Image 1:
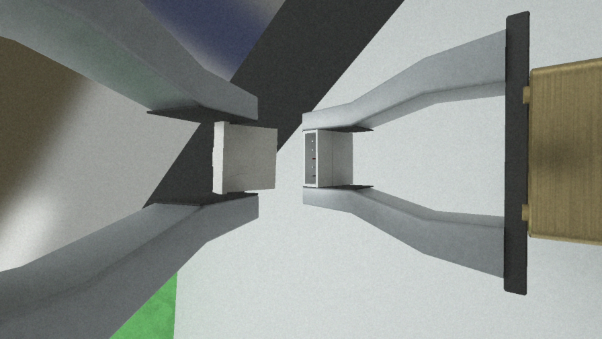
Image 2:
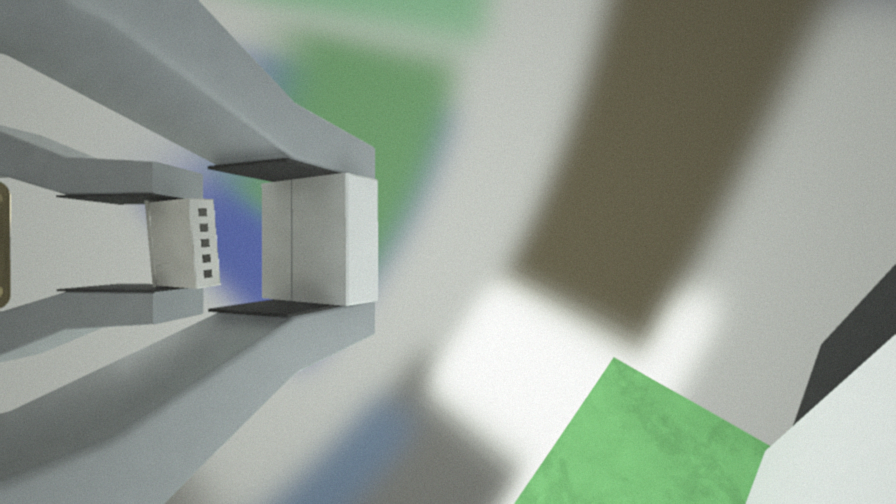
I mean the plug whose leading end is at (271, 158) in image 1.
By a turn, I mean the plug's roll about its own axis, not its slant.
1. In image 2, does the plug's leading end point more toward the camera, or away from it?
toward
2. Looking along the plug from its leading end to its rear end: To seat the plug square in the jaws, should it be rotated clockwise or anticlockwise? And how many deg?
clockwise, 5°
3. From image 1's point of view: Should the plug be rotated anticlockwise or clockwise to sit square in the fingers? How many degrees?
anticlockwise, 5°
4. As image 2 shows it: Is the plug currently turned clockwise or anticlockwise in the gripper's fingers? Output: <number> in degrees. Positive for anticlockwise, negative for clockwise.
+5
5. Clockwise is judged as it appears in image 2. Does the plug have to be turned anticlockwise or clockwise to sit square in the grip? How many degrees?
clockwise, 5°
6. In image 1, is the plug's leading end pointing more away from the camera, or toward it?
away
